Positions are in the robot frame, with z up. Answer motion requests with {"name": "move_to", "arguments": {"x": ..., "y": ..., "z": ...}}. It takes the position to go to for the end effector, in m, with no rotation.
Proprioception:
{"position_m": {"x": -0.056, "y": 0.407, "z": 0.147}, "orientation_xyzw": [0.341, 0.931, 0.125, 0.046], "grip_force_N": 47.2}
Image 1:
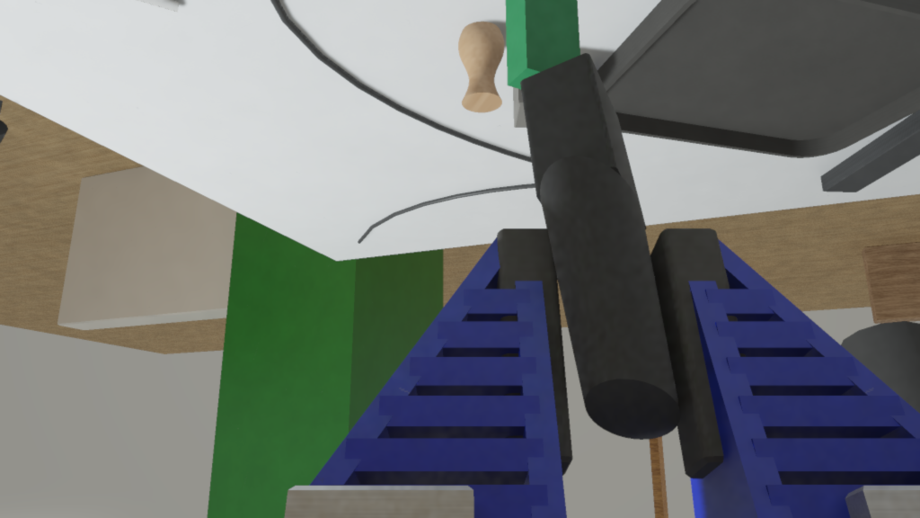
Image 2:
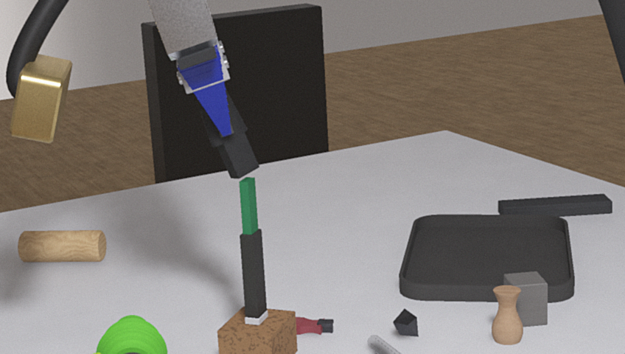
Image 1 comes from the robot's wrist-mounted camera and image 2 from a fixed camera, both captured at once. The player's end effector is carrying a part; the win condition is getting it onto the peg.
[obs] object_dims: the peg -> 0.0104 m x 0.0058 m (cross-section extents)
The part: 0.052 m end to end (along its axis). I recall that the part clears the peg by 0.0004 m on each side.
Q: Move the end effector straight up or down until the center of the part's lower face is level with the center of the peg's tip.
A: {"name": "move_to", "arguments": {"x": -0.056, "y": 0.407, "z": 0.144}}

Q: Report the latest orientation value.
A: [0.341, 0.931, 0.125, 0.046]
